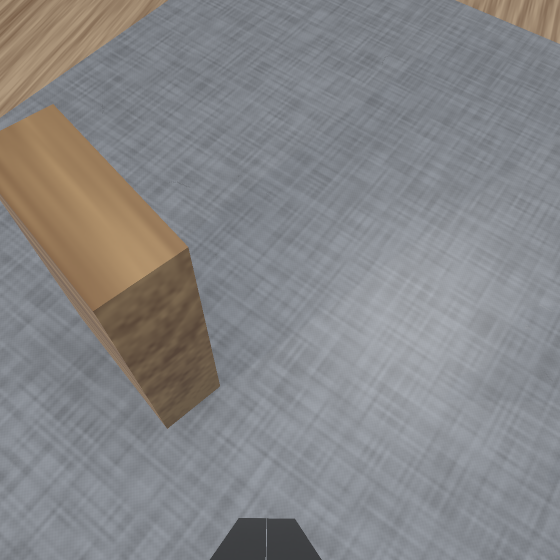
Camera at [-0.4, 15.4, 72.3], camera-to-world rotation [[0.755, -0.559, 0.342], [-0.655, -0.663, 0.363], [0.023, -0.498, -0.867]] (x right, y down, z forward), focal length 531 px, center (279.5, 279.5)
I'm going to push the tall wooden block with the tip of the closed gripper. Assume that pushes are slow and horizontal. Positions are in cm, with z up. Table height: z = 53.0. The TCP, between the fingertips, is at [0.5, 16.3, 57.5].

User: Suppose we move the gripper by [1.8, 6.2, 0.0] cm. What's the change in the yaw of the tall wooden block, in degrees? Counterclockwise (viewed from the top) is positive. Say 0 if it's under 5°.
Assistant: 10

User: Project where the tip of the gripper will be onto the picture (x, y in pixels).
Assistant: [180, 316]

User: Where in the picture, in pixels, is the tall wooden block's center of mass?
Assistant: [119, 292]

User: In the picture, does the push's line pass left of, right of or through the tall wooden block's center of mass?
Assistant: Right of it
